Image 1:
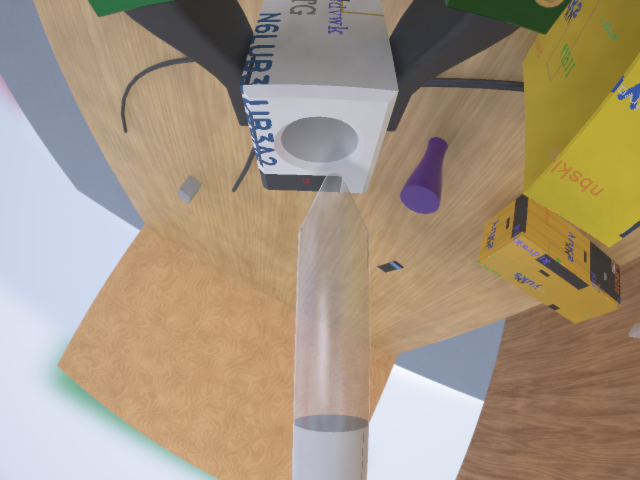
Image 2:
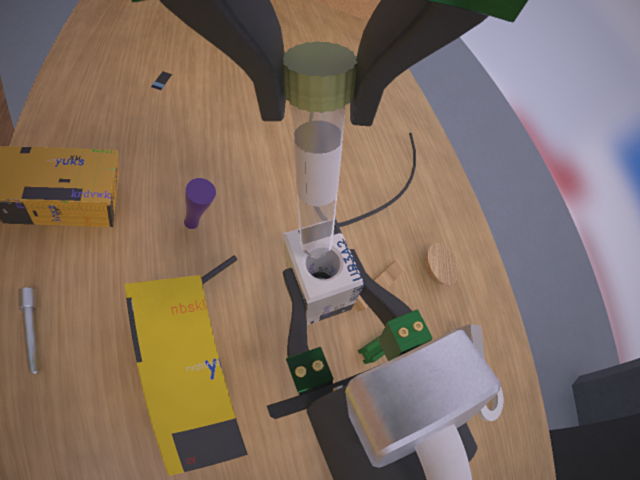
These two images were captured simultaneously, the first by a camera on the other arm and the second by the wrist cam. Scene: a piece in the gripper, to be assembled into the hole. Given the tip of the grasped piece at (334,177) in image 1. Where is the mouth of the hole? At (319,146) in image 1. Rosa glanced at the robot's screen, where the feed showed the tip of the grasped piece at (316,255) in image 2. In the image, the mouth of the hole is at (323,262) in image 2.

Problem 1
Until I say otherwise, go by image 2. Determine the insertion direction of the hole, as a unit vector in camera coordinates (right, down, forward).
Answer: [-0.04, 0.45, 0.89]
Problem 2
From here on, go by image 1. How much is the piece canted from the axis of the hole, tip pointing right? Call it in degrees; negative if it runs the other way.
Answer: 0
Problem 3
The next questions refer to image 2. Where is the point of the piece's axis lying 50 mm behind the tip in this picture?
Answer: (317,192)
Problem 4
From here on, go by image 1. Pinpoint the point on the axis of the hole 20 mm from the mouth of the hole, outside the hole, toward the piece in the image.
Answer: (316,227)
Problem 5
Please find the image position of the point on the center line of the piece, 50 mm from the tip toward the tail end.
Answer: (331,415)
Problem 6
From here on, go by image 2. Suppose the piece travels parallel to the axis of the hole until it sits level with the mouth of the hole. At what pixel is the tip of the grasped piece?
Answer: (315,261)
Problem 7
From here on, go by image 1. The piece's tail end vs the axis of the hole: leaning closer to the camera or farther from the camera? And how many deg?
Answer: farther, 3°
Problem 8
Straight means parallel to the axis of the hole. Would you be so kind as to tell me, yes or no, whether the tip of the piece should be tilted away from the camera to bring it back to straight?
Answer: Yes
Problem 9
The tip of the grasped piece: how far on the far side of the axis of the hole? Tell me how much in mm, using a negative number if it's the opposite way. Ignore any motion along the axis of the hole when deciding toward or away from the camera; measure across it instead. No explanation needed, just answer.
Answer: 1.8
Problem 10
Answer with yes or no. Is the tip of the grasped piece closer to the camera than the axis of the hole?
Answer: no
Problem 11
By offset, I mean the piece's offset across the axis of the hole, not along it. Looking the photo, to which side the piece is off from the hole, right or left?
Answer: Right
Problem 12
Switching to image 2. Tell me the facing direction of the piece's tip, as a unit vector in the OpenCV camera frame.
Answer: [-0.02, 0.49, 0.87]
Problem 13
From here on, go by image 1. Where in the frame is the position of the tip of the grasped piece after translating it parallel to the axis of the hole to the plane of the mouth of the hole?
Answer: (334,151)
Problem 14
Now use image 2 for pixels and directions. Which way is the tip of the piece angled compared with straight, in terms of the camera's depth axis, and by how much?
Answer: Toward the camera, 3°
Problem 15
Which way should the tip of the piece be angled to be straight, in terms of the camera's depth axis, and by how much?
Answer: Away from the camera, 3°
